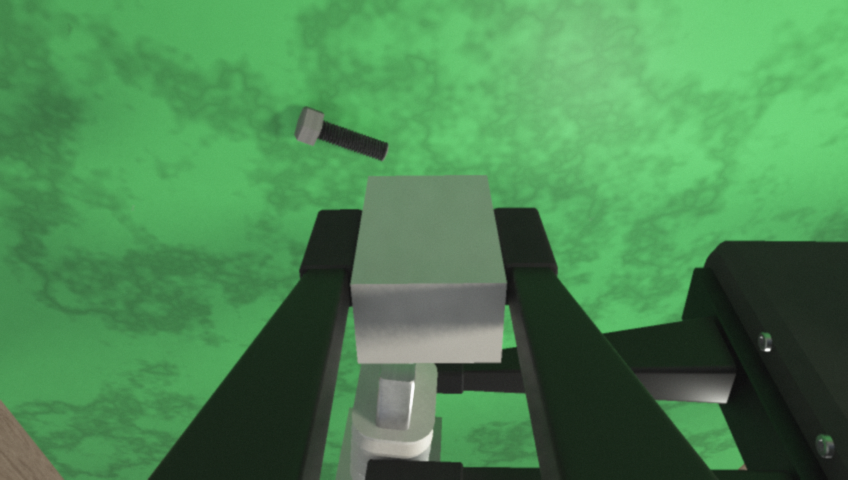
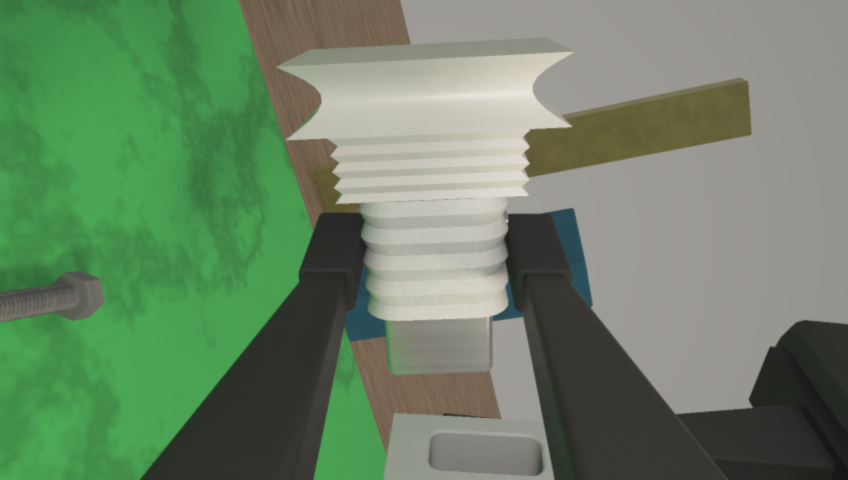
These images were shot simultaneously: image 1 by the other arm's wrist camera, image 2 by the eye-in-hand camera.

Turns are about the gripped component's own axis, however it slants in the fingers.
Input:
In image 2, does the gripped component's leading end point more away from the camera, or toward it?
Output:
away
